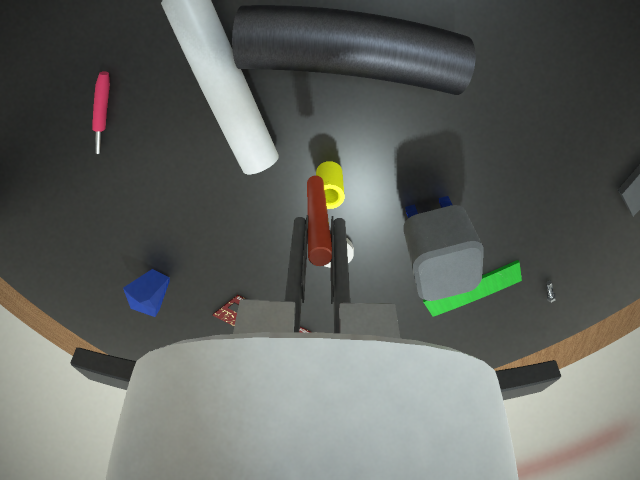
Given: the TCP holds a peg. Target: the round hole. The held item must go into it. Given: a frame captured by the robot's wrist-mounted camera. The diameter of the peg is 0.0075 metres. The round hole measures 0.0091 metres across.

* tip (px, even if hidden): (315, 182)
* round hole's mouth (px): (329, 197)
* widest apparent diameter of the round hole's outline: 18 px
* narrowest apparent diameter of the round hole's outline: 15 px
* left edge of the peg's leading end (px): (308, 182)
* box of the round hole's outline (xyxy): [320, 189, 338, 204]
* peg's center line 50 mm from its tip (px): (319, 248)
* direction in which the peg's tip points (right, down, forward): [-0.04, -0.57, 0.82]
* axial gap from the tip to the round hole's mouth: 8.1 mm
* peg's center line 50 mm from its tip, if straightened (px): (311, 265)
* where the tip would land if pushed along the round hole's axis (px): (315, 173)

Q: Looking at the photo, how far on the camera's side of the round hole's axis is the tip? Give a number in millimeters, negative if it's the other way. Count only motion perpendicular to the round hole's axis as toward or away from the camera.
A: 13.6

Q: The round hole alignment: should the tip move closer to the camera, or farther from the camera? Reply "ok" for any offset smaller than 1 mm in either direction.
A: farther

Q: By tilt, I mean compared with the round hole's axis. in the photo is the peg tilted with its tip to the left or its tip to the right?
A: left

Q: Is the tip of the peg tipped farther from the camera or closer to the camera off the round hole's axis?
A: farther
